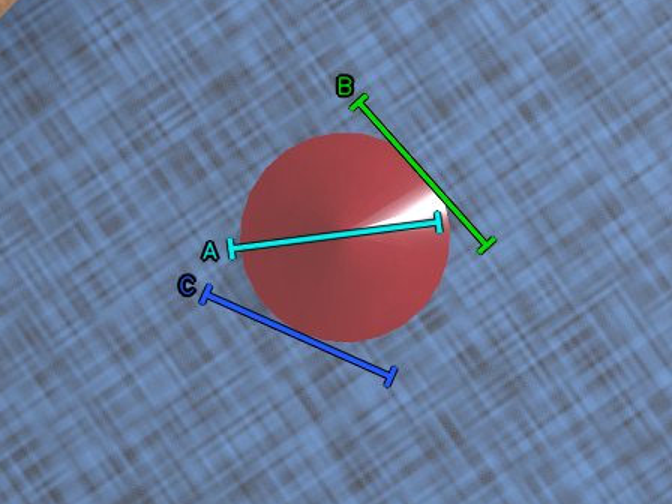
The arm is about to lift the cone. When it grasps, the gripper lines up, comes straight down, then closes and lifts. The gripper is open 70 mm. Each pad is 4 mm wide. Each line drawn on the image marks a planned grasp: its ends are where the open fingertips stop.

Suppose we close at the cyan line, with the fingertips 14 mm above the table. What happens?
It slips out of the fingers as they lift.
